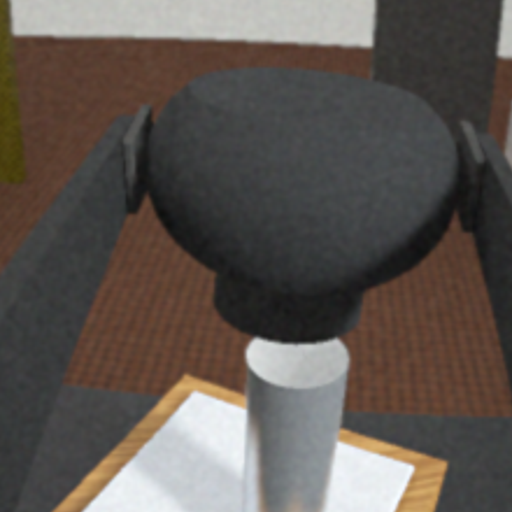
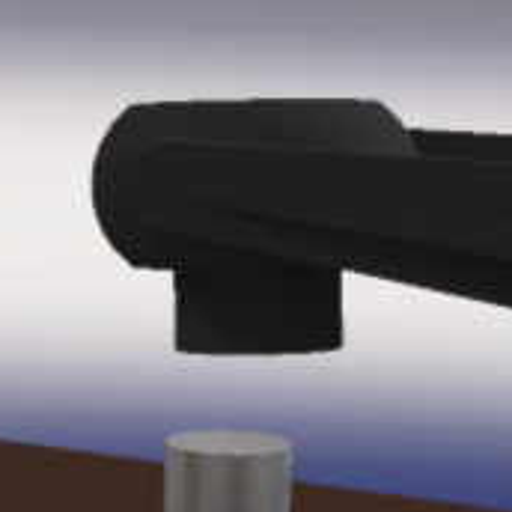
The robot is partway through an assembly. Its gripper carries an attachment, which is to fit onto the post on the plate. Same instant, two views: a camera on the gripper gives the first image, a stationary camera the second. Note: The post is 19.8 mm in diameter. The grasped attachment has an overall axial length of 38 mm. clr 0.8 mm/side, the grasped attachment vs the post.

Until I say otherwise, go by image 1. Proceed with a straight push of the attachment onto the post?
Not yet. Swing the attachment's back end 3 degrees left and 5 degrees toward the camera, pivoting on its lower end. Shift the attachment 3 mm right and 6 mm away from the camera. Then slide it straight on.
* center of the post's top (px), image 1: (297, 355)
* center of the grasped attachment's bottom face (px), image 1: (287, 305)
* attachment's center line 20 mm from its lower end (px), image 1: (299, 200)
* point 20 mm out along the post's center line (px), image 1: (304, 267)
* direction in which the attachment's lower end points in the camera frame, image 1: [-0.07, 0.93, 0.35]
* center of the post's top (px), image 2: (228, 442)
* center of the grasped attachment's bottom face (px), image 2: (258, 349)
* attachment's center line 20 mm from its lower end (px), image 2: (257, 220)
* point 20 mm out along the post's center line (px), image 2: (232, 316)
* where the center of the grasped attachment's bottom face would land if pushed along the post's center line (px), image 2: (255, 449)
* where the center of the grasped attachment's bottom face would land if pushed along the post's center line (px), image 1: (283, 374)
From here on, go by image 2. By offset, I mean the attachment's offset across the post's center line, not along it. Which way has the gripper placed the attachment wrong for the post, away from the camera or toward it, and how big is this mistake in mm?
Toward the camera, 5 mm.
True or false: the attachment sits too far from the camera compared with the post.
False
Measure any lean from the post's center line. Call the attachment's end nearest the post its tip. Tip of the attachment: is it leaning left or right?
Right.
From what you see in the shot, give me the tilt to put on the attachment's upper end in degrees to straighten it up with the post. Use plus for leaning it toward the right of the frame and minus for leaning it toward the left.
3°
